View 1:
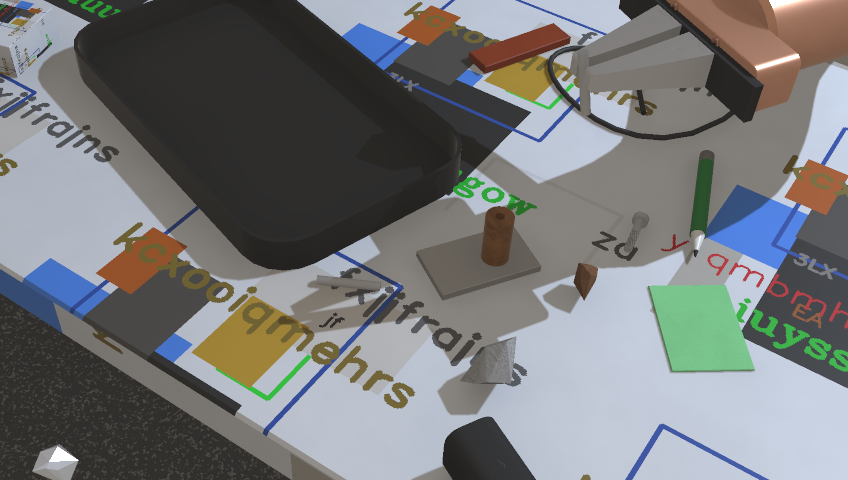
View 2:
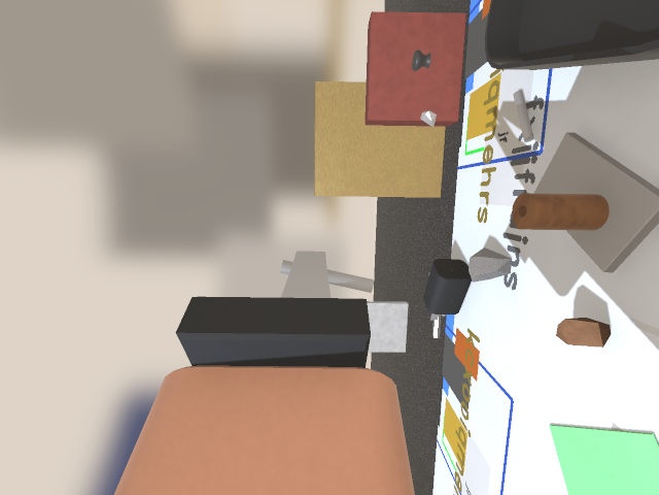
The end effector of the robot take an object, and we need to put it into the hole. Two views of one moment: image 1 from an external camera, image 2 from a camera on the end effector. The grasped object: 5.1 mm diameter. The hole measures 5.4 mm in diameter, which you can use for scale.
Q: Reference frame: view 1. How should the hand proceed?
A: Tilt the object's tail end 11° right and 4° towards the camera, pivoting on its tip. Shift the object 35.0 mm left and 10.8 mm towards the camera. Then slide it straight in.
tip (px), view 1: (585, 113)
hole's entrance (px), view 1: (500, 216)
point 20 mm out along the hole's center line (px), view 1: (503, 189)
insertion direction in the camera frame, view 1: [-0.04, 0.70, 0.71]
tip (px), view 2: (371, 286)
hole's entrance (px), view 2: (522, 211)
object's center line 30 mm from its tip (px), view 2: (294, 269)
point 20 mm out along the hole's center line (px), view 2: (477, 210)
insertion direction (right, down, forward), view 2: [1.00, 0.01, 0.00]
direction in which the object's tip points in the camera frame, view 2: [0.98, 0.22, 0.02]
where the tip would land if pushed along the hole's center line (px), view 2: (553, 288)
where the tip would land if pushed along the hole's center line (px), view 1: (566, 213)

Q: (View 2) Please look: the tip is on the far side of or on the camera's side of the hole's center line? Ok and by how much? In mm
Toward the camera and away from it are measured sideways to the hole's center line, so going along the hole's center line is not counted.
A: camera's side, 18.7 mm
